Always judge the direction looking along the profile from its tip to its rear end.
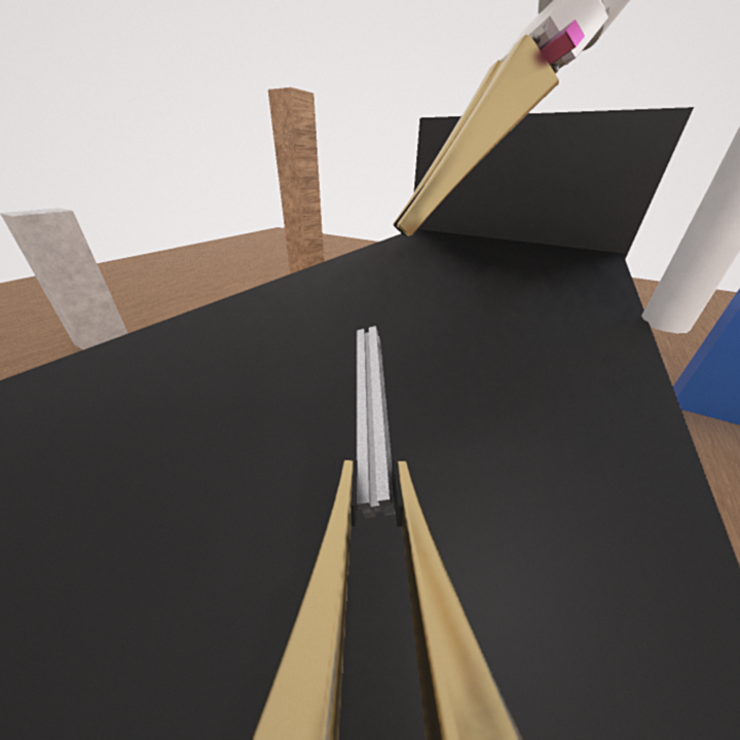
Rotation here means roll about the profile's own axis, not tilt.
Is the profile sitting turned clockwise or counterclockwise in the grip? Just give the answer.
clockwise
